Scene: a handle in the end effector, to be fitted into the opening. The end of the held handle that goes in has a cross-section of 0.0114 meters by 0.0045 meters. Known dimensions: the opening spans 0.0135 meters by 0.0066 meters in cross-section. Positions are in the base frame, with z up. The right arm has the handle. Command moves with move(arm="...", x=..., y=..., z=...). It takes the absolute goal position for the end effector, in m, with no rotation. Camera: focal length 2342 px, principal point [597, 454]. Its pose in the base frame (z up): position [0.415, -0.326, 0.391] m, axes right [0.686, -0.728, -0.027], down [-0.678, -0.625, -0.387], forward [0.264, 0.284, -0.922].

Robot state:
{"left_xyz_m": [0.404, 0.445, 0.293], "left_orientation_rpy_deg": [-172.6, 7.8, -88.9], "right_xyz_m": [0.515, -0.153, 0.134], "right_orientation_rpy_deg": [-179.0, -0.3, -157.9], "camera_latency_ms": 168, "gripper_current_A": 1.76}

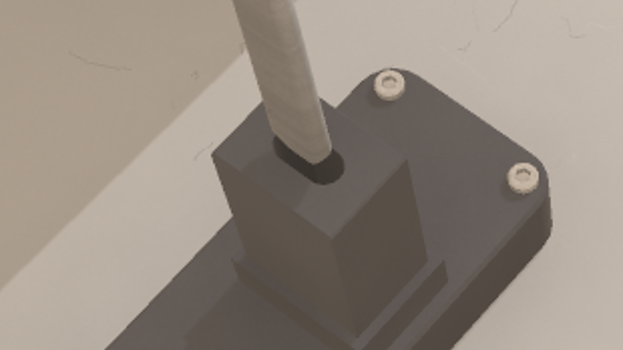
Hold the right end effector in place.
move(arm="right", x=0.515, y=-0.153, z=0.134)
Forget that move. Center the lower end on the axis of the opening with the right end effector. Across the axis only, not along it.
move(arm="right", x=0.515, y=-0.154, z=0.134)
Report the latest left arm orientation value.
[-172.6, 7.8, -88.9]
